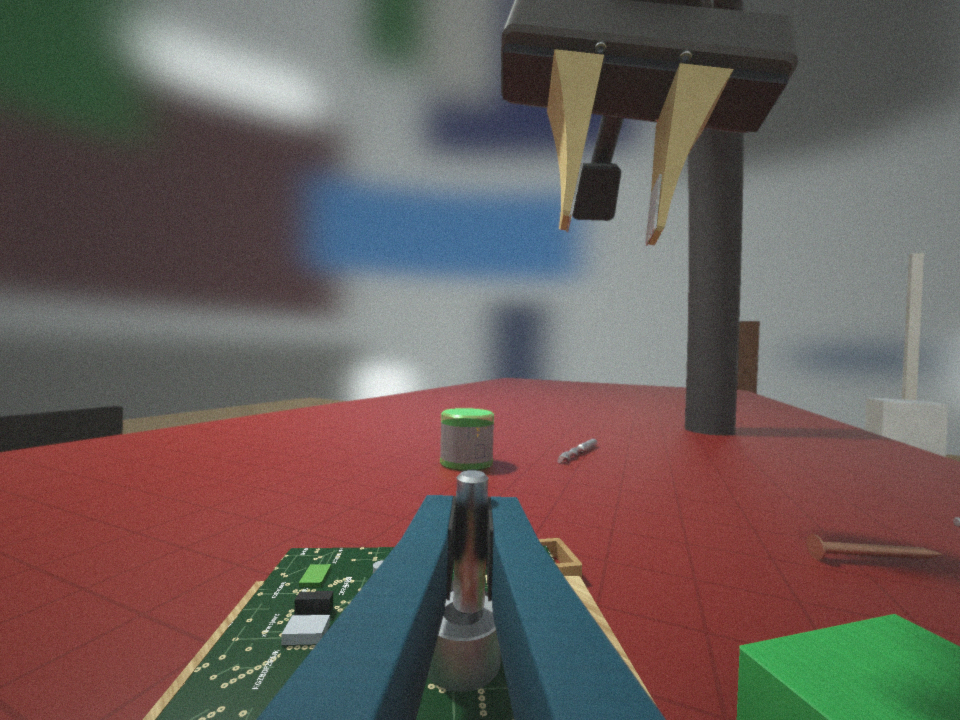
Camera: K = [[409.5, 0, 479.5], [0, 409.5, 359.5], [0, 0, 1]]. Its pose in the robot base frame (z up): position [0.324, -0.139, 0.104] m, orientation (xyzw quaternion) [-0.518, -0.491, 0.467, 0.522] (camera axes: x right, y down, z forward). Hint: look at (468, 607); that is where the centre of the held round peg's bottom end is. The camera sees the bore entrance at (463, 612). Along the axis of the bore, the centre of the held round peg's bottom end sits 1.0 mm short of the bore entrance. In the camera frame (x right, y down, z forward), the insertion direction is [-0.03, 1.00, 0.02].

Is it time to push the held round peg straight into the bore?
Not yet. Move the held round peg 1 mm left. Then push it straight in.

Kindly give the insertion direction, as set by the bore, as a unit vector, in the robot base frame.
[0.00, 0.00, -1.00]

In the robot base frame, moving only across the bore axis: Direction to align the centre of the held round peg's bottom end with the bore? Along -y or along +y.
-y

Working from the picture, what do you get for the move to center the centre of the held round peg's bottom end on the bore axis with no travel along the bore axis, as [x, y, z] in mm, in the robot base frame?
[0.3, -1.4, 0.0]
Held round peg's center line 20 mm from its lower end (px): (471, 525)
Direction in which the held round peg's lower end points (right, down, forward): [-0.03, 1.00, 0.02]
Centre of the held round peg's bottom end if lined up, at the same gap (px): (463, 608)
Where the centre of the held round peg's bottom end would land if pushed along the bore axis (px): (468, 611)
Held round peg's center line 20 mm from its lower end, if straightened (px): (471, 525)
